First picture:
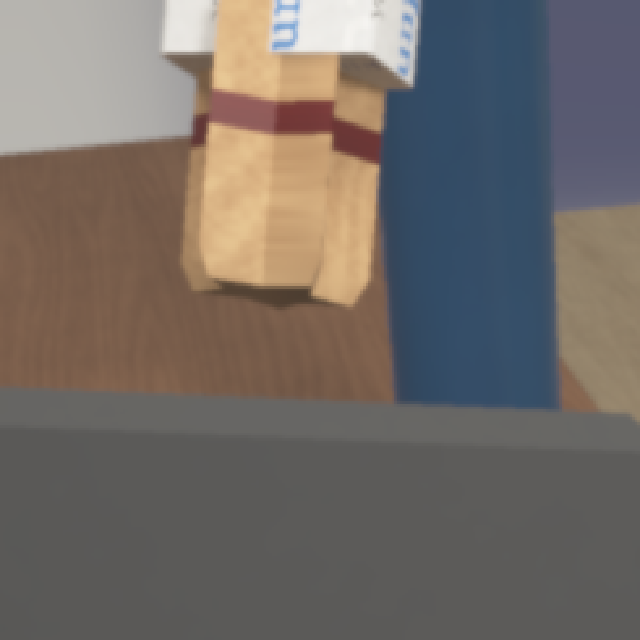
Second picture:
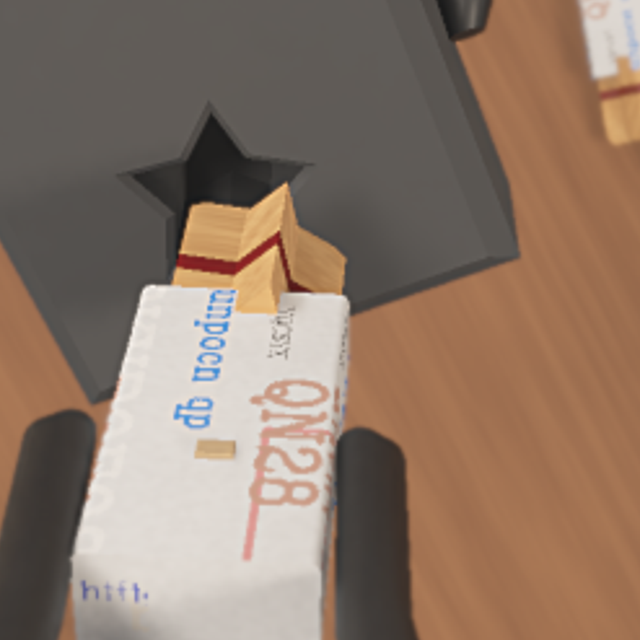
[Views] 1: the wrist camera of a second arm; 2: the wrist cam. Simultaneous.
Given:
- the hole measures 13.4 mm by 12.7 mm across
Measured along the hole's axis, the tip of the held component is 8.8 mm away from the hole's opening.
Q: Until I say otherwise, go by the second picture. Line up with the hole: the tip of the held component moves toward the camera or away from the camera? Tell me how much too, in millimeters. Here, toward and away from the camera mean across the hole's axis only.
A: away, 1.3 mm
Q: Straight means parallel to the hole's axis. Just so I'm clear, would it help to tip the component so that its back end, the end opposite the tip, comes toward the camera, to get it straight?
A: Yes
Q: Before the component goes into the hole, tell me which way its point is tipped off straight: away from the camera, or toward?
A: Toward
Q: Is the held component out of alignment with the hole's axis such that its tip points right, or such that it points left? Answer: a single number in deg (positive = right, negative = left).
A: 3
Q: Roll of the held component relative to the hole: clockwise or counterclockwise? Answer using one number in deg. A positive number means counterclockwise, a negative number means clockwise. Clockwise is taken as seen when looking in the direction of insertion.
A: -23
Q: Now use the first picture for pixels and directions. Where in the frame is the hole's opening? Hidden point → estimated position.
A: [325, 441]
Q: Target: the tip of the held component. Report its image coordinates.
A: [268, 294]
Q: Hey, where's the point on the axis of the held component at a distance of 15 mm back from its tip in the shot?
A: [289, 45]
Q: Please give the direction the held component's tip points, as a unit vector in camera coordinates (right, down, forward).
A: [-0.09, 0.99, 0.06]
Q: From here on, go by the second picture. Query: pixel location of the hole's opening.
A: [219, 200]
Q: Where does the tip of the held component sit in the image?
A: [263, 243]
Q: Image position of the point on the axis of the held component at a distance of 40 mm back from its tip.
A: [203, 575]
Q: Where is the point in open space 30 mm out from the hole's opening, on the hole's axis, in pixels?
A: [196, 403]
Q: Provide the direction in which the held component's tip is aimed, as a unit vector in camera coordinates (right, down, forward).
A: [0.01, -0.60, 0.80]
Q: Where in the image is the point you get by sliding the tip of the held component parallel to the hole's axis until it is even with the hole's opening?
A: [267, 190]
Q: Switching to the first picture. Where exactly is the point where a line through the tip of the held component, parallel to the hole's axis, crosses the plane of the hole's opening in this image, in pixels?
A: [265, 440]
